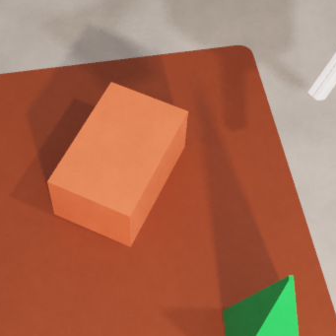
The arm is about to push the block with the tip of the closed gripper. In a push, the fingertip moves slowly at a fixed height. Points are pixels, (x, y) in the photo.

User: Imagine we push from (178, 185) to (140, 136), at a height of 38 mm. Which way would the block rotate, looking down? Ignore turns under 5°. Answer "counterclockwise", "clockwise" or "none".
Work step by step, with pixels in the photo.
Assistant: In the photo, it goes mostly up.
The center of mass is at (120, 163). Projected to the push's height, it's at (120, 152).
The push's line passes right of the center of mass.
Pushing up, right of the center of mass, turns it counterclockwise.
Answer: counterclockwise
